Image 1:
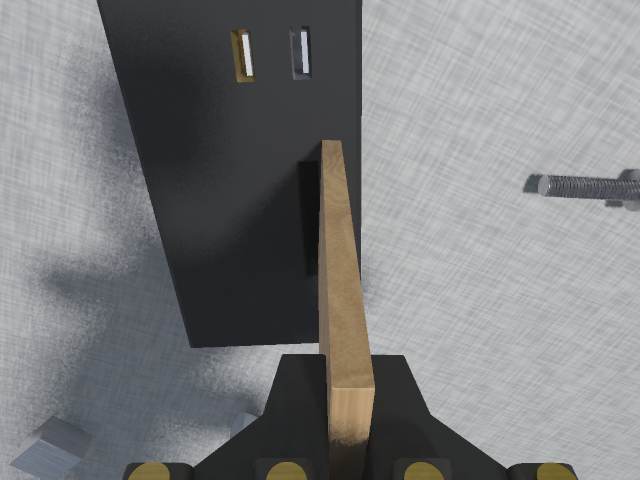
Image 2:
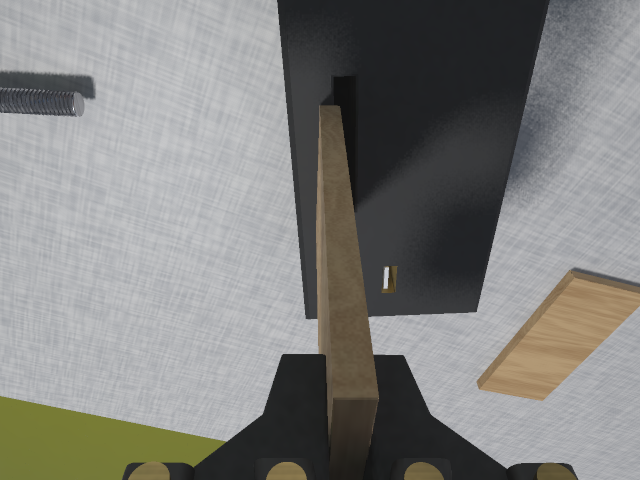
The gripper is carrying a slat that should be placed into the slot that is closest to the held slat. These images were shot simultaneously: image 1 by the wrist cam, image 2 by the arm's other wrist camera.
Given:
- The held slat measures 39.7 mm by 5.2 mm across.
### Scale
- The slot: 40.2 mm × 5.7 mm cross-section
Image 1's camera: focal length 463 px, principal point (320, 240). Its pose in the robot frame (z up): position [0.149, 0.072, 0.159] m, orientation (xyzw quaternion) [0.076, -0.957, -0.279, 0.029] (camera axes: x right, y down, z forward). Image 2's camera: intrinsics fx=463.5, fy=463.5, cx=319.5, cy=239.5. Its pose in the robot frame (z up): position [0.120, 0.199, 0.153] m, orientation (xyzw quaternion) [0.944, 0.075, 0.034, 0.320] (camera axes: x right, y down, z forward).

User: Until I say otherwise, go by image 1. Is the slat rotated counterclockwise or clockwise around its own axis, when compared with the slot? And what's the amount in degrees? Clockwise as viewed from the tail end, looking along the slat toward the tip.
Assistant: Clockwise, 4°
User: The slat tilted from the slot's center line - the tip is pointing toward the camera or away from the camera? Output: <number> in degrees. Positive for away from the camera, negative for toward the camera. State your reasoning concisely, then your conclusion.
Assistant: Tip at (328, 204)
50 mm back along its center line: (334, 318)
If it were straight, that would be at (335, 319)
The difference has a component of 1.9 px toward the camera
At about 3.67 px/mm, that's 1.9 / 3.67 = 0.5 mm
Its tail end leans asin(0.5 / 50) = 1° that way, so its tip points away from the camera
Answer: 1
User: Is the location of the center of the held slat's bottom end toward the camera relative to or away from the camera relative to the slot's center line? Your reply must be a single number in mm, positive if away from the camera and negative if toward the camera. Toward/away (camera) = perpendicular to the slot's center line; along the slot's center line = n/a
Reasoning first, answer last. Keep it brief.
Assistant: Image 1: tip at (328, 204), slot at (311, 223)
Image 2: tip at (326, 173), slot at (345, 150)
Let g be the gap along the axis, d the offset away from image 1's camera, and s the offset to the right in image 1
s ≈ 5.2 mm
In image 1 it looks -5.7 mm out along the axis: 0.51 g + 0.86 d - 0.03 s = -5.7
In image 2 it looks 5.4 mm out along the axis: 0.45 g - 0.88 d - 0.12 s = 5.4
Solving: g = 0.4 mm, d = -6.7 mm
Answer: -6.7
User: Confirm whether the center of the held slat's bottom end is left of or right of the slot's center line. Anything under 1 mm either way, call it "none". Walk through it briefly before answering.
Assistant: Tip at (328, 204), slot at (311, 223)
Gap along the axis ≈ 0.4 mm
Pushed straight in, it lands at (328, 204)
Its miss has a component of 17.4 px right
Scale that way ≈ 3.33 px/mm
Offset = 17.4 / 3.33 = 5.2 mm
Answer: Right
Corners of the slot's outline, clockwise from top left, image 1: (297, 162), (318, 161), (323, 276), (306, 277)
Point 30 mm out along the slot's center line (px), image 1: (311, 284)
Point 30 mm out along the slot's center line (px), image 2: (353, 211)
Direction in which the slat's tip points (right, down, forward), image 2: [-0.02, -0.62, 0.79]
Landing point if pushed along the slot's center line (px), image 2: (326, 172)
